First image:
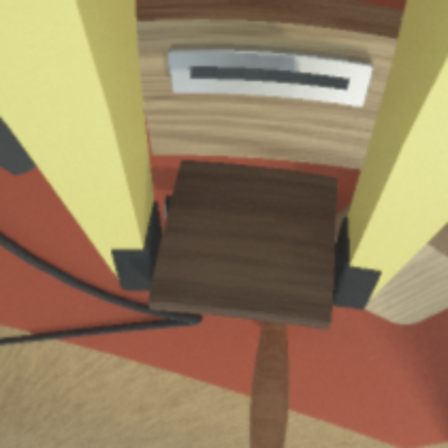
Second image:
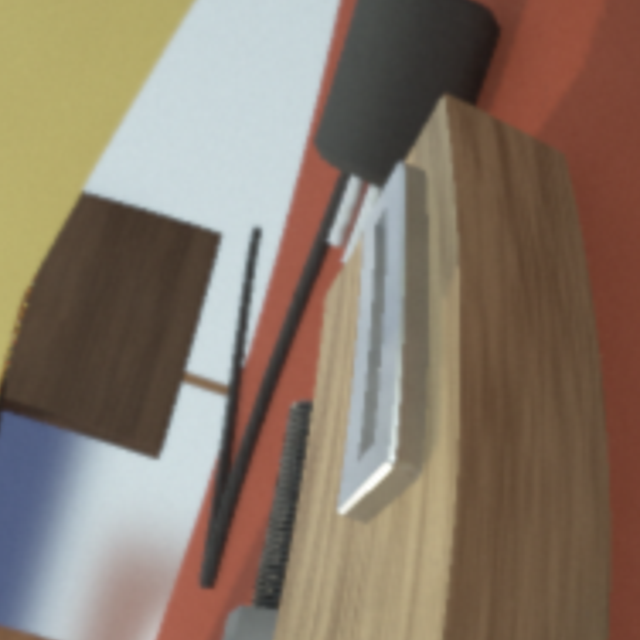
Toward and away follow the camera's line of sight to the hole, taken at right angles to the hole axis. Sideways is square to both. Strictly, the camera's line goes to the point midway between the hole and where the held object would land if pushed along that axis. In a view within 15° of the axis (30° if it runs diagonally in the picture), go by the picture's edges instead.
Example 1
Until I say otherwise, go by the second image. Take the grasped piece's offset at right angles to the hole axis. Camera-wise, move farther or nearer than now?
Nearer

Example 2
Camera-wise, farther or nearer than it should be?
Farther

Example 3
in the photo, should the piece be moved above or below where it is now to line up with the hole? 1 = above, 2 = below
1

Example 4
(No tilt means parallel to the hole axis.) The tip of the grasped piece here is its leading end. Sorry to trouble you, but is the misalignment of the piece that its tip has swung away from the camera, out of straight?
No

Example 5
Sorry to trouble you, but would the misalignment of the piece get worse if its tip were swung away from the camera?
No
